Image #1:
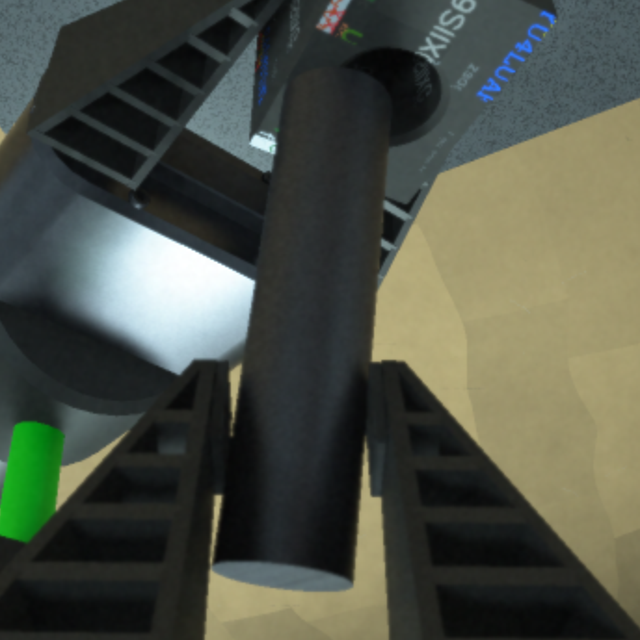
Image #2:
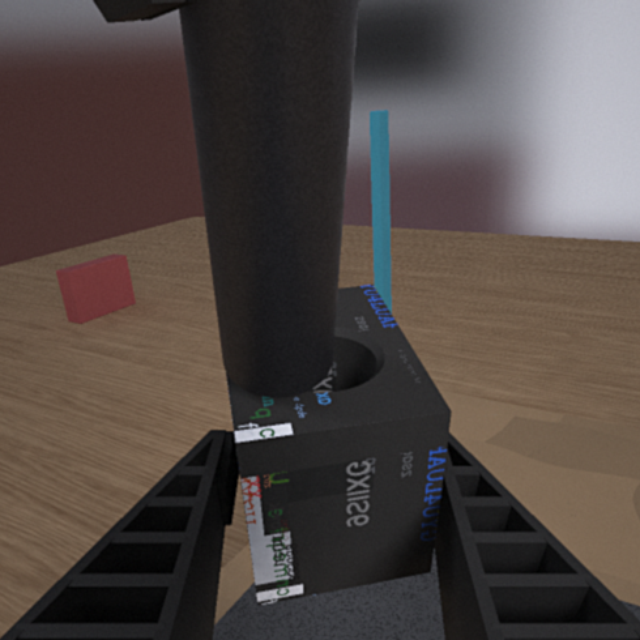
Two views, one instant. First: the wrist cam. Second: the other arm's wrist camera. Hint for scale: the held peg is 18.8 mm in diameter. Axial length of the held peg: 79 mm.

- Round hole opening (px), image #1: (387,99)
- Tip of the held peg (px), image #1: (337,104)
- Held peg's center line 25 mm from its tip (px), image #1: (322,227)
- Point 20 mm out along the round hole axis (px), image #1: (393,176)
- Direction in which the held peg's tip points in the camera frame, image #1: [0.12, -0.89, 0.45]
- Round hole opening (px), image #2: (323,356)
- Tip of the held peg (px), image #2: (278,355)
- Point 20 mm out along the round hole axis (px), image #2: (321,251)
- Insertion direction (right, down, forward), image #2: [0.01, 0.81, 0.59]
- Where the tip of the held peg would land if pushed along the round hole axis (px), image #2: (279,371)
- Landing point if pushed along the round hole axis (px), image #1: (336,93)
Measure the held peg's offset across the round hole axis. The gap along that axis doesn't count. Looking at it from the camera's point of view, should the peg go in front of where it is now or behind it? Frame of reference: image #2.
behind
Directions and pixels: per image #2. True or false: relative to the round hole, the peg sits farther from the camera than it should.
False
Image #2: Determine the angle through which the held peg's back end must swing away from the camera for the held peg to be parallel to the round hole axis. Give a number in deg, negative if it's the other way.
14
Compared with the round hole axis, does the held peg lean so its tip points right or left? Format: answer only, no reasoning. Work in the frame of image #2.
Left
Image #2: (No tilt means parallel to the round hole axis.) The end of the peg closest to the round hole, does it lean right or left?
It leans left.
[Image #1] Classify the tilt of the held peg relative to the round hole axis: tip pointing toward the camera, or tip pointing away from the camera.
Toward
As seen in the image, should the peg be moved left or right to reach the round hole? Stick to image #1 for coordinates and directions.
Right
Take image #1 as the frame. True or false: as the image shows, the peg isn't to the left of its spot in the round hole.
False
